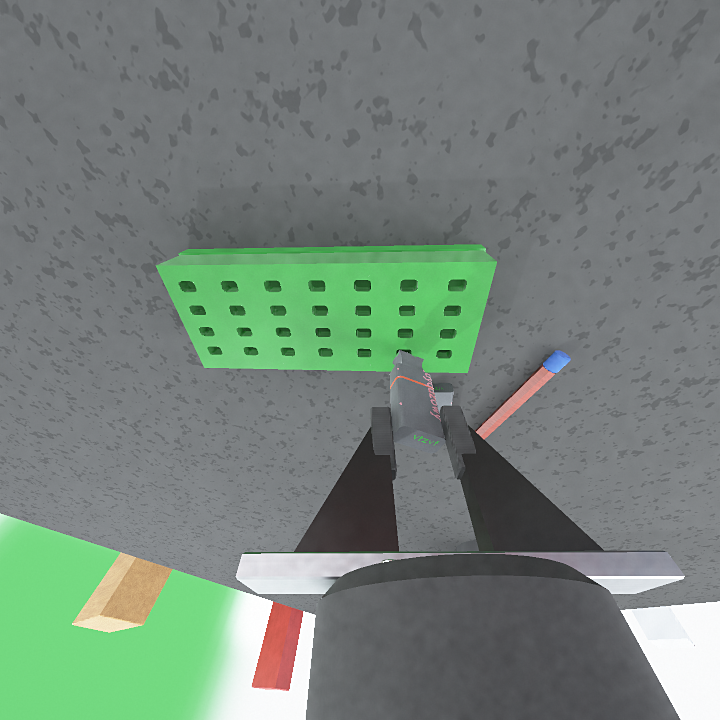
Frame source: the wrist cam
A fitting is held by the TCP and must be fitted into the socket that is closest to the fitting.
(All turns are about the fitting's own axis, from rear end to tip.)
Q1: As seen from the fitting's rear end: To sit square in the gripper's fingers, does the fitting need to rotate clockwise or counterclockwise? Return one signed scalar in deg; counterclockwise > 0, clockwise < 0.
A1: 24
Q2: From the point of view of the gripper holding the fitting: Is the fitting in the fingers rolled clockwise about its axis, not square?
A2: yes
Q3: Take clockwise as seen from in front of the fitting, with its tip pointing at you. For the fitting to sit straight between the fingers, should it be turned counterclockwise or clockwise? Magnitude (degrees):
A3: clockwise, 24°
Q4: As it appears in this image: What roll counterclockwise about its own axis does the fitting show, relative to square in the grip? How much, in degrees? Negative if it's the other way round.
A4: -24
